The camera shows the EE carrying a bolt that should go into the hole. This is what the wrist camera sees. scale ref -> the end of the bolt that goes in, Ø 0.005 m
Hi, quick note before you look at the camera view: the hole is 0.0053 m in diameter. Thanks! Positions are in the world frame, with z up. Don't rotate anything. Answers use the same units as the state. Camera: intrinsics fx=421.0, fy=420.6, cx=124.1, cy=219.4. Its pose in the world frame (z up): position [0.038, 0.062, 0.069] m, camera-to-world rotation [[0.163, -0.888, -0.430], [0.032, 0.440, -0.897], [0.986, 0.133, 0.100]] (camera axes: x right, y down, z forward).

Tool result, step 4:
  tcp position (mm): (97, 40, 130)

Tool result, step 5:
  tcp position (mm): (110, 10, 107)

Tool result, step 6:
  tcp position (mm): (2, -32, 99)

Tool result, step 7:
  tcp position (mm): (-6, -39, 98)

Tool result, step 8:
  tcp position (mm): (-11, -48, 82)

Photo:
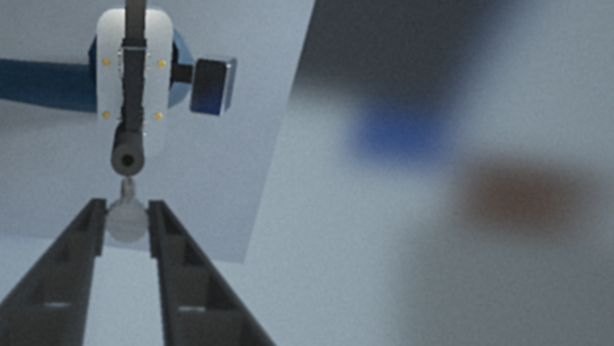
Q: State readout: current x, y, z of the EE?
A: (-11, -48, 82)
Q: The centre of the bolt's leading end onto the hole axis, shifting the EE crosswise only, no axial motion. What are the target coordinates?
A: (-12, -48, 82)
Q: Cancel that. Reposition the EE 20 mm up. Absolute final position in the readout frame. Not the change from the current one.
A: (-11, -48, 102)
